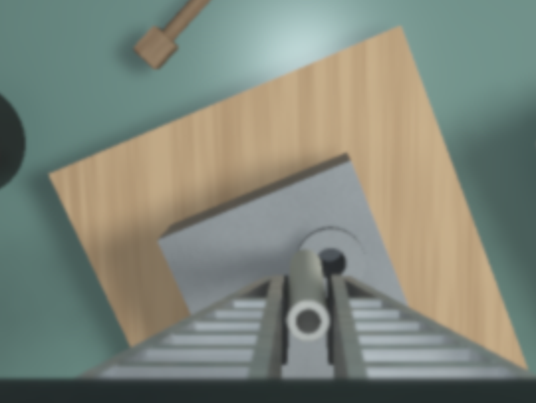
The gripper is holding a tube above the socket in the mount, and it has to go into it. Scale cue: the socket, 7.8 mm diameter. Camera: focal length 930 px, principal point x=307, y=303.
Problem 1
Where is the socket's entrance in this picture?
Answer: x=330, y=263
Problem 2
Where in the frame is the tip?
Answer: x=305, y=264
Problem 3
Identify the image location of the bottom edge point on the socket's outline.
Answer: x=330, y=278
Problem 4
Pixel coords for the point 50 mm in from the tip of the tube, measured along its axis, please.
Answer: x=307, y=303
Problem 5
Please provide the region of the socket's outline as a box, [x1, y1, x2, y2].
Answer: [314, 247, 346, 278]
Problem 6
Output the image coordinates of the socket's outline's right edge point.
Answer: x=346, y=263
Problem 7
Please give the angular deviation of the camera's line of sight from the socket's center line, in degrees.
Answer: 11.7 degrees
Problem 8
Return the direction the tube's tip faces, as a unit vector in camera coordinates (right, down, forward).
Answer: [-0.01, -0.19, 0.98]
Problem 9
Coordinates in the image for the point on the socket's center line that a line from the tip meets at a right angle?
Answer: x=331, y=265
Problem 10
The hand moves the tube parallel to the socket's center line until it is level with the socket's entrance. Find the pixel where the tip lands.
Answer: x=305, y=261
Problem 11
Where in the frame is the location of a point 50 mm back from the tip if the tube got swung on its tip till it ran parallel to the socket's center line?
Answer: x=304, y=317
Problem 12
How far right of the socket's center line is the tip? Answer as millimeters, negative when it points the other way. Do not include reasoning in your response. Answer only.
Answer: -6
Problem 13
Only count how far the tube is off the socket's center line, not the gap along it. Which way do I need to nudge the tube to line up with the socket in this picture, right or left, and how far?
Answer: Right, 6 mm
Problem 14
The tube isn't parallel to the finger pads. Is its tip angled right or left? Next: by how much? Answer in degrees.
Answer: Left, 0.6 degrees
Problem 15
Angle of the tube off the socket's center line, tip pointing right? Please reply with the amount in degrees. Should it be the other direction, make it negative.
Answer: -0.6
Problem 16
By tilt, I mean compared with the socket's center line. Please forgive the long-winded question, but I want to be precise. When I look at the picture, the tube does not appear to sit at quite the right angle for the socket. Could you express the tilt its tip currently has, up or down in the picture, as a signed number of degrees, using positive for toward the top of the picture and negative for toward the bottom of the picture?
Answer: -3.1°
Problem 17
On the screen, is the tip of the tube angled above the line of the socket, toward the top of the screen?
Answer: No
